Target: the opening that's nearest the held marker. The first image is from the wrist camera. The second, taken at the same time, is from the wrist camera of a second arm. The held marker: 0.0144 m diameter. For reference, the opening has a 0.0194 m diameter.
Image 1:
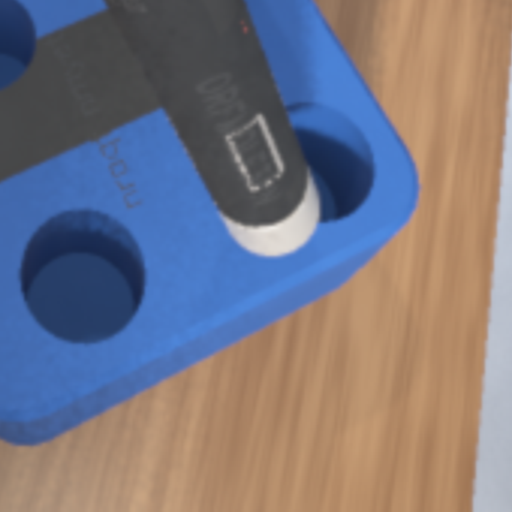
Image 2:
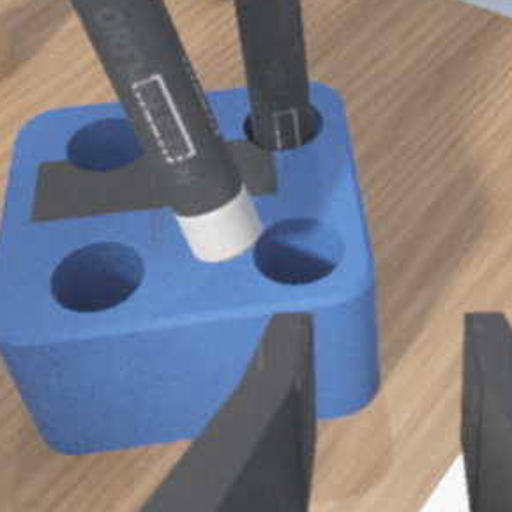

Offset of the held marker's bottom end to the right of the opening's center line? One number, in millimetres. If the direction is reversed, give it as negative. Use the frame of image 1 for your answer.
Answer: -9.9
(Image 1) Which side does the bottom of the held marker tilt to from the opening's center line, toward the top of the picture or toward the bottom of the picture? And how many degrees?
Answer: 8 degrees down
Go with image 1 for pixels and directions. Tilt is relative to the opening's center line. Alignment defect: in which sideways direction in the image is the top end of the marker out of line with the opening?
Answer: Left
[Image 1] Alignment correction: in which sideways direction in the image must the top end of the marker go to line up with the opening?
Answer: Right
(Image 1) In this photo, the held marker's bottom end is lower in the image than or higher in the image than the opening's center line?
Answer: Lower
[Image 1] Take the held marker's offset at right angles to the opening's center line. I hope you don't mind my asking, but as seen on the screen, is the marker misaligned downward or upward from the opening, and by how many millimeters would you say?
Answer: Downward, 10.4 mm
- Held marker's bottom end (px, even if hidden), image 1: (271, 208)
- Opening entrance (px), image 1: (314, 160)
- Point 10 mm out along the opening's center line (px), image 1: (327, 140)
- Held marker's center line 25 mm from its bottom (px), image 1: (238, 135)
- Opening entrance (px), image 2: (298, 250)
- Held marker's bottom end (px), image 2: (229, 242)
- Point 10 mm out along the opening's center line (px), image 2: (294, 217)
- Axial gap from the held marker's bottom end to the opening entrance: 10.7 mm
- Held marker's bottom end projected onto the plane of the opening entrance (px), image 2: (236, 277)
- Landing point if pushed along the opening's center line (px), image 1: (261, 226)
